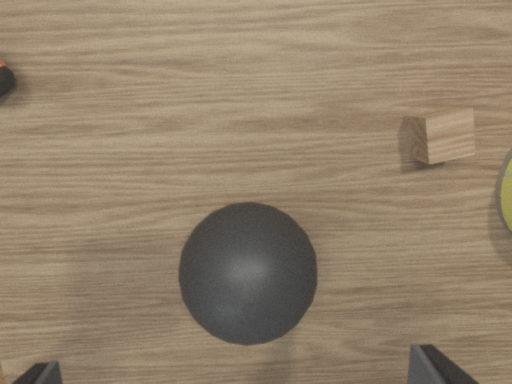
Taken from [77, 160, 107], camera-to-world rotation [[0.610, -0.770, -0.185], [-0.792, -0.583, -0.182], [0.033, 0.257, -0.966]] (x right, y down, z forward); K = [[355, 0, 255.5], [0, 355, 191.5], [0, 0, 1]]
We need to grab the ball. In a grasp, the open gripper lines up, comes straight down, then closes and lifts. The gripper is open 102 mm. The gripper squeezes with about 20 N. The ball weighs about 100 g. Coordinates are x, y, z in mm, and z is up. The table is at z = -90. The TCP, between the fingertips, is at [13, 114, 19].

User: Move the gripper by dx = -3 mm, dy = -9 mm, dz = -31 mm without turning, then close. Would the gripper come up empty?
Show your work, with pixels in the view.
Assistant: Open fingertips: [120, 333] and [384, 321]
Their height above the table: 78 mm
Way in: clear.
Between the pads: nothing. They close 9 mm short of it.
Answer: Yes

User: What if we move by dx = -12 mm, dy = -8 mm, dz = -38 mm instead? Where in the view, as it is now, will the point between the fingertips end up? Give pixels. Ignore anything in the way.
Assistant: [237, 330]
